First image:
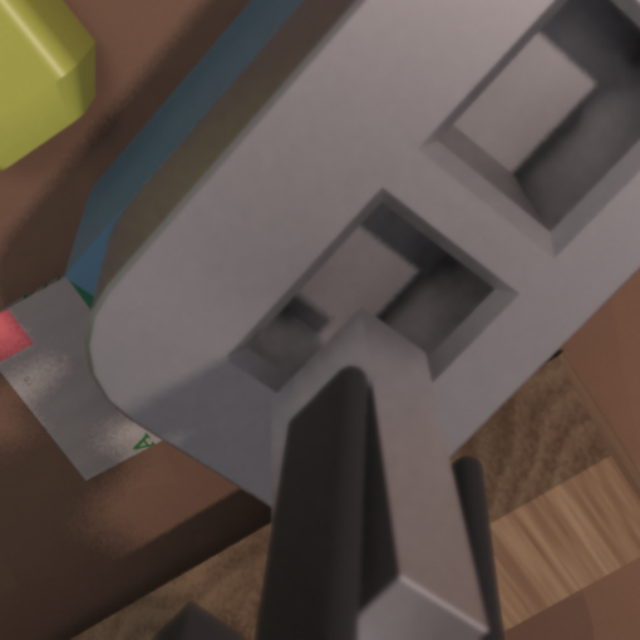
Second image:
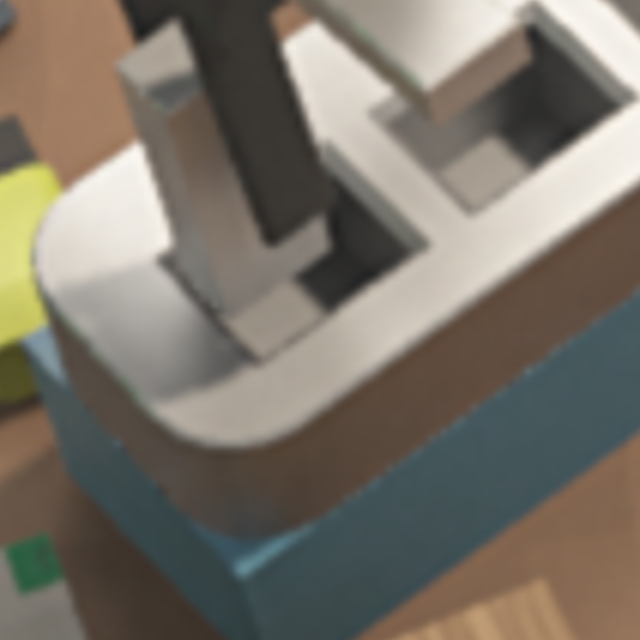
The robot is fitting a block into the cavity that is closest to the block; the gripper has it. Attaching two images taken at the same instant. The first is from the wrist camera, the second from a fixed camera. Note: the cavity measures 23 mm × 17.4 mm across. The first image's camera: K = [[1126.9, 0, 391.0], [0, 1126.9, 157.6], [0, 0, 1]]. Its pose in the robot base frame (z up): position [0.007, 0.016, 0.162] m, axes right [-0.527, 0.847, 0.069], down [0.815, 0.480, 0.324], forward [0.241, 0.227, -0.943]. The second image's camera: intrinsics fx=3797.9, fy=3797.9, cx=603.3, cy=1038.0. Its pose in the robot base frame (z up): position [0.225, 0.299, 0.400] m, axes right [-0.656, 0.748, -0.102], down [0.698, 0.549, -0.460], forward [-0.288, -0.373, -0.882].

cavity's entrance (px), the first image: (373, 325)
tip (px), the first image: (348, 374)
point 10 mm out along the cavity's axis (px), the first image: (383, 374)
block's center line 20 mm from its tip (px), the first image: (361, 496)
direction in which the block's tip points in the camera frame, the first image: [-0.10, -0.39, 0.91]
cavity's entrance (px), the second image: (292, 252)
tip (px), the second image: (256, 261)
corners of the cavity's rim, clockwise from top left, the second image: (172, 259), (324, 154), (413, 244), (259, 351)
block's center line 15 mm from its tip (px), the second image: (234, 185)
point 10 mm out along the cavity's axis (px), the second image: (281, 200)
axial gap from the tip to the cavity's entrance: 0.3 cm
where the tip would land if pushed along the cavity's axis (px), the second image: (260, 277)
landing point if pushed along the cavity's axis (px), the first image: (345, 359)
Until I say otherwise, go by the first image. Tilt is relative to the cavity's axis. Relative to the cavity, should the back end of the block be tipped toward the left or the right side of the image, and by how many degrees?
Toward the right side, 2 degrees
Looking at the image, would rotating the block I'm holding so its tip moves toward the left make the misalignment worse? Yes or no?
No
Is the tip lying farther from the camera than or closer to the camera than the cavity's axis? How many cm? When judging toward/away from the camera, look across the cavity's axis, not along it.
0.4 cm farther
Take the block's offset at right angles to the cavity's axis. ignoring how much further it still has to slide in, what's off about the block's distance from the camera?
it's too far
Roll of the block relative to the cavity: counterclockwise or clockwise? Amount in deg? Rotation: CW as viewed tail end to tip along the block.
0°
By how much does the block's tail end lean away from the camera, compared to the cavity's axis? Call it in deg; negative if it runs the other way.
1
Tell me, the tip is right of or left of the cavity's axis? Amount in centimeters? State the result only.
0.4 cm left
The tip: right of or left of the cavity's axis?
left
